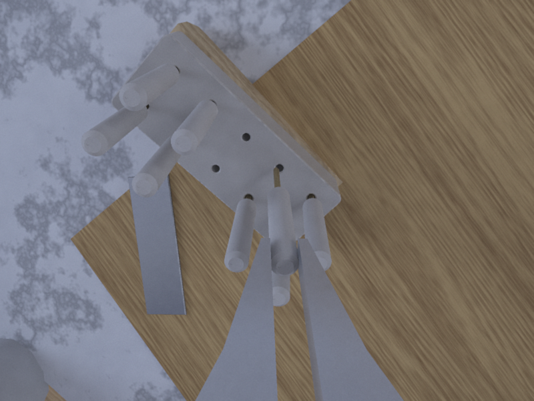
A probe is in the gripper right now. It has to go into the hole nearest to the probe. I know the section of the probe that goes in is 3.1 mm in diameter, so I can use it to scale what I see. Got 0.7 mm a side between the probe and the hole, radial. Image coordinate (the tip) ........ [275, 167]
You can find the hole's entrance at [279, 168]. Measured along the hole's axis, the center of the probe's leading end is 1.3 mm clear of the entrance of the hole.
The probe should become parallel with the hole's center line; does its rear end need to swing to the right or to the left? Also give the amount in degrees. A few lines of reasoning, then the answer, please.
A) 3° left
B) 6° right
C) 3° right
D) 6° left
Tip at [275, 167]
50 mm back along its center line: [279, 208]
If it were straight, that would be at [273, 203]
The difference has a component of 6.3 px to the right
At about 2.24 px/mm, that's 6.3 / 2.24 = 2.8 mm
Its rear end leans asin(2.8 / 50) = 3° that way, so its tip points to the left
Final answer: A
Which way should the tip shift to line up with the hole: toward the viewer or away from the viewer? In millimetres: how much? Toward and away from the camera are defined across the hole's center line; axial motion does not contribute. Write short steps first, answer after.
Tip at [275, 167], hole at [279, 168]
Gap along the axis ≈ 1.3 mm
Pushed straight in, it lands at [275, 166]
Its miss has a component of 1.8 px toward the viewer
Scale that way ≈ 1.74 px/mm
Offset = 1.8 / 1.74 = 1.0 mm
Final answer: away, 1.0 mm
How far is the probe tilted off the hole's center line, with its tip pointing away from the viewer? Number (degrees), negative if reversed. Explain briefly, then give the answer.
If it were straight, the probe would be seen about 19° from end-on
It's seen about 22° from end-on
Its rear end leans 22 - 19 = 3° away from the viewer, so its tip points toward the viewer
Final answer: -3
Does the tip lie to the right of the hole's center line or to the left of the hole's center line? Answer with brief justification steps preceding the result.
Tip at [275, 167], hole at [279, 168]
Gap along the axis ≈ 1.3 mm
Pushed straight in, it lands at [275, 166]
Its miss has a component of 3.7 px to the left
Scale that way ≈ 1.83 px/mm
Offset = 3.7 / 1.83 = 2.0 mm
Final answer: left
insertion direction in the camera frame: [0.04, -0.39, 0.92]
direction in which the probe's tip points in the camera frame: [-0.02, -0.43, 0.90]
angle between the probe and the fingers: 0°
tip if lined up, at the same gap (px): [279, 169]
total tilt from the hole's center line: 4°
